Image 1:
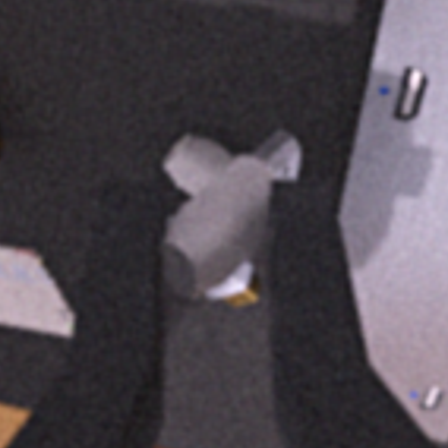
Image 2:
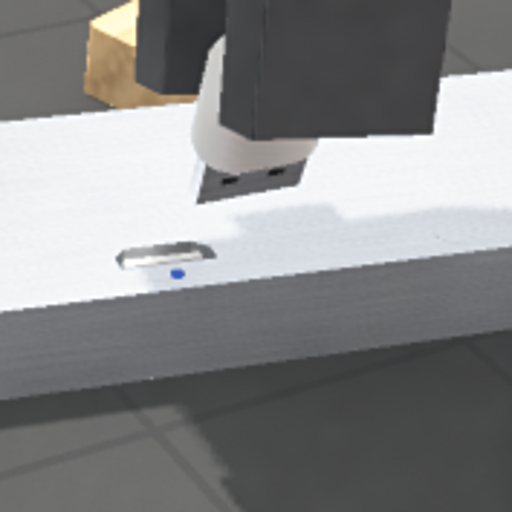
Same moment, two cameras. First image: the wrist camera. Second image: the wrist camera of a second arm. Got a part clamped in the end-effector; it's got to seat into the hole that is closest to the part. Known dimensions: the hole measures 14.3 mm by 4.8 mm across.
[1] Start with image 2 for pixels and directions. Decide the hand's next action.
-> Swing the part's tail end 4° left and 20° to the far side, pivoting on its tip. Move the part 8.7 mm left and 16.4 mm to the far side. Then guide it straight in.
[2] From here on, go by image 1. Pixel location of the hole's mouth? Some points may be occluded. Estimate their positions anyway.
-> x=410, y=96
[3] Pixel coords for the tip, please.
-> x=287, y=163
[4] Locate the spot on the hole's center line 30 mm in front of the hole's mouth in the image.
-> x=387, y=219
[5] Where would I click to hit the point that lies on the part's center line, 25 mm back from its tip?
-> x=196, y=252
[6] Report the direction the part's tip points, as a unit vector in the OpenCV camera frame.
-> [0.60, -0.47, 0.65]
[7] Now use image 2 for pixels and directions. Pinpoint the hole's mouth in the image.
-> x=163, y=254
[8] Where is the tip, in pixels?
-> x=241, y=182
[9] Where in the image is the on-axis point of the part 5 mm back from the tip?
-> x=248, y=158
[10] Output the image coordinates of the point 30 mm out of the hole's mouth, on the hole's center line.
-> x=188, y=64
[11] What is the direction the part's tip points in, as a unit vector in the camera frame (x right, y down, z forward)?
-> [-0.09, 0.54, 0.84]
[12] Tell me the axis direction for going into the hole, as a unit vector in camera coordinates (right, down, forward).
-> [-0.07, 0.80, 0.59]
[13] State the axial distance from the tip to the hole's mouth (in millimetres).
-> 23.2 mm
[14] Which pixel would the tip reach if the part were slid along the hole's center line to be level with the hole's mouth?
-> x=218, y=330
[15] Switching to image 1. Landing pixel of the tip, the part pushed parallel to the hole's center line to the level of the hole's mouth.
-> x=315, y=77
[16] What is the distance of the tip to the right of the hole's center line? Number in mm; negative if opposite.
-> -18.5
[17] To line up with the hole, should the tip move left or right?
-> right
